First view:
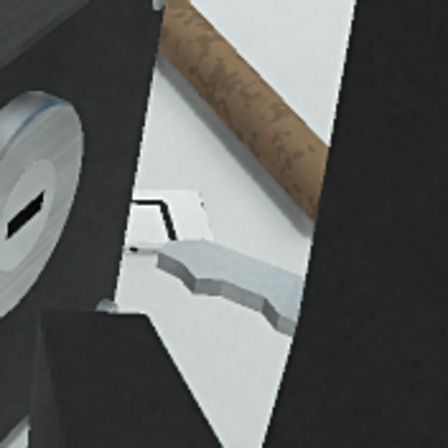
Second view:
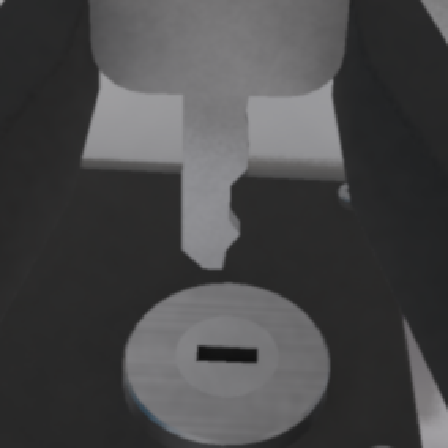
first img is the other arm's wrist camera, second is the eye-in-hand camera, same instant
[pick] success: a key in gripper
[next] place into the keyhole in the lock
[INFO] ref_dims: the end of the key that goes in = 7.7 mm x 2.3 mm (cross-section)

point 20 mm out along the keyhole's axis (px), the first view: (182, 280)
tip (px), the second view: (213, 262)
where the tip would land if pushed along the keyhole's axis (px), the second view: (209, 356)
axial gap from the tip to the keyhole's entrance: 16 mm
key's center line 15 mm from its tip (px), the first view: (287, 303)
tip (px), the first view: (162, 254)
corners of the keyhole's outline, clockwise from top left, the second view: (197, 345), (257, 348), (257, 364), (195, 361)
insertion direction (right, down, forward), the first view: [-0.84, -0.38, 0.37]
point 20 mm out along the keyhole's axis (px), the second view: (232, 237)
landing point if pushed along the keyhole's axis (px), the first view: (35, 202)
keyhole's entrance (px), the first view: (25, 215)
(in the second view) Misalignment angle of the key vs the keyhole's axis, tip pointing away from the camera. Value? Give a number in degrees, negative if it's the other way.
1
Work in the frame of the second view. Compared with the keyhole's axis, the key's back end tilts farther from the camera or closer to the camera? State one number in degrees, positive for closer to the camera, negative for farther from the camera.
1
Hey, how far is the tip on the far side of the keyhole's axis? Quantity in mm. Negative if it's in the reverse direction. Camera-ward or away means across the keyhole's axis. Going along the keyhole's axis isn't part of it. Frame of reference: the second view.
0
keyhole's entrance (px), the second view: (227, 354)
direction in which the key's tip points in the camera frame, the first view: [-0.85, -0.37, 0.37]
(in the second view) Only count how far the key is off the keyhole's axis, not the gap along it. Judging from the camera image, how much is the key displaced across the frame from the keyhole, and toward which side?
2 mm toward the left
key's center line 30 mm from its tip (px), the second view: (218, 57)
